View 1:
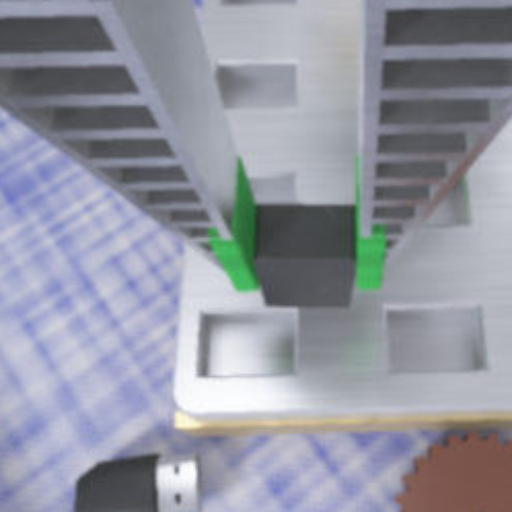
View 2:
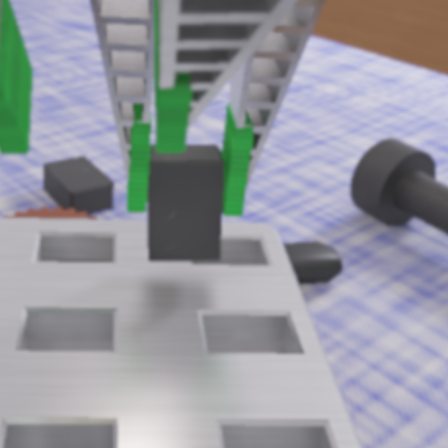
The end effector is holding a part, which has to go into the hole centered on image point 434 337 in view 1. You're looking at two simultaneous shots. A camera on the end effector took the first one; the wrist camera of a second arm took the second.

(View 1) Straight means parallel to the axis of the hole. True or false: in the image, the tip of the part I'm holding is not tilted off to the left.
False
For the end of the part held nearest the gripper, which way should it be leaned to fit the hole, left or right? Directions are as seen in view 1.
left
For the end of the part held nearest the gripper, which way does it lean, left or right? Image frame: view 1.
right
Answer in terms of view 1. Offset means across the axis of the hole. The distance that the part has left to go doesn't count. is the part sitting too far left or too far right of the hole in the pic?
too far left
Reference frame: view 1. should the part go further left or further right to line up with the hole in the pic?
further right
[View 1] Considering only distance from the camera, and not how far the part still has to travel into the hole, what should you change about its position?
Move it closer to the camera
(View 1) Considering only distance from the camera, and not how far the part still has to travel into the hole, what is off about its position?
It is too far from the camera
